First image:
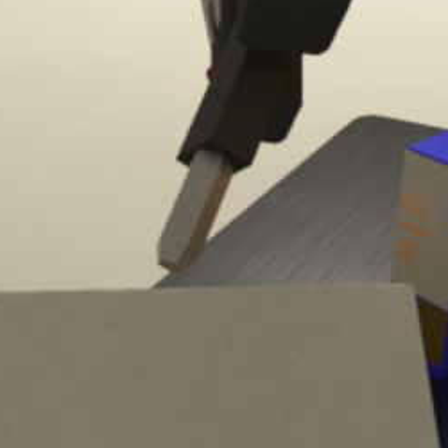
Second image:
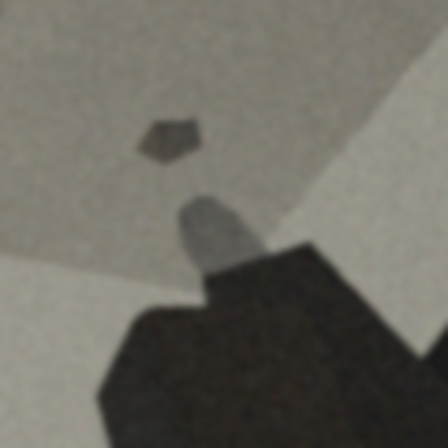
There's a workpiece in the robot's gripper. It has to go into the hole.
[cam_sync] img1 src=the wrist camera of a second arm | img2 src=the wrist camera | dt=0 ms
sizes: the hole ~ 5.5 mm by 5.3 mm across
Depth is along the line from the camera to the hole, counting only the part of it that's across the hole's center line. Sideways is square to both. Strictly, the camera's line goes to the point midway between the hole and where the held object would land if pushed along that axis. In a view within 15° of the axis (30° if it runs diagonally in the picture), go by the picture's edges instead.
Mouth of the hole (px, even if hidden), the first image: (157, 353)
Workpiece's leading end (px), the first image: (169, 266)
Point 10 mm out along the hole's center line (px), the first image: (156, 262)
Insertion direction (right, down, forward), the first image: [0.01, 0.87, -0.49]
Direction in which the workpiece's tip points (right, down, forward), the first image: [-0.36, 0.85, -0.37]
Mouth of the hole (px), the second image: (170, 141)
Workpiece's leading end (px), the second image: (194, 211)
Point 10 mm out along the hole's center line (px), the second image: (181, 228)
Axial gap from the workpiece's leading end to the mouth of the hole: 9.2 mm
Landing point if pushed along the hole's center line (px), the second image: (184, 131)
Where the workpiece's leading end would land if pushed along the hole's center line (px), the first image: (170, 351)
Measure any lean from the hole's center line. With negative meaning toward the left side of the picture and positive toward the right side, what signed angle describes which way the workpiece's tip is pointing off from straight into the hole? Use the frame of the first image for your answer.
-22°
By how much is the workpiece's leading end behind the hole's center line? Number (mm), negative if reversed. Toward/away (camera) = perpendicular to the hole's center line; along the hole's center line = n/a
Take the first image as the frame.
-0.6
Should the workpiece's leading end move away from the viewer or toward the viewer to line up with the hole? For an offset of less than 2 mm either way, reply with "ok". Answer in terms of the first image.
ok
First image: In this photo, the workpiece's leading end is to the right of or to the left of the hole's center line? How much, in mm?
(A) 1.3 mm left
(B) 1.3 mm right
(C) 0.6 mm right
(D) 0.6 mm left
B
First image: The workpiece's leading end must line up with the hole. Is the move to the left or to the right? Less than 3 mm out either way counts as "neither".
neither
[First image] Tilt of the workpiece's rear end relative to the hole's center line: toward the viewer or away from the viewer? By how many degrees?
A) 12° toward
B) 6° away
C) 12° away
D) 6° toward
D
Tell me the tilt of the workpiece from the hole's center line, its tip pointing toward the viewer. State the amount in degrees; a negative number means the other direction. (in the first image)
-6
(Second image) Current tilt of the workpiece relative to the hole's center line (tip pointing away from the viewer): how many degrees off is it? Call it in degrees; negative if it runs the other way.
16
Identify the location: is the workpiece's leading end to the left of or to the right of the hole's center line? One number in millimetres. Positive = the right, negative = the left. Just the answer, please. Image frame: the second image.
1.2
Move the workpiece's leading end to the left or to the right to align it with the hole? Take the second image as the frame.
Left
